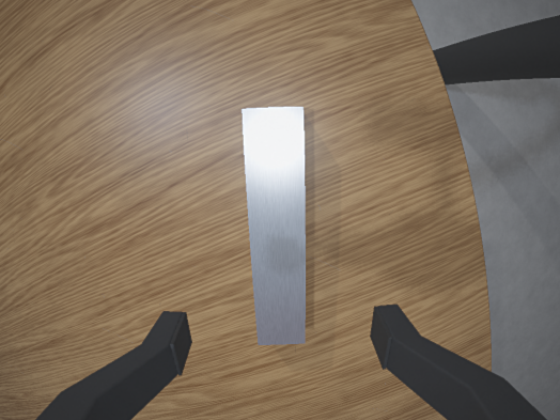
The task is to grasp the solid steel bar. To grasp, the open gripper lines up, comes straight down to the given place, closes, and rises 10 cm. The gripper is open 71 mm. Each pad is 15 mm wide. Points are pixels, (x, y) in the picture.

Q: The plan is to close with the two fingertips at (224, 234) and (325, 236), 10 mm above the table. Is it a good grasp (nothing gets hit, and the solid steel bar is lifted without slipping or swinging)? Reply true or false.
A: true
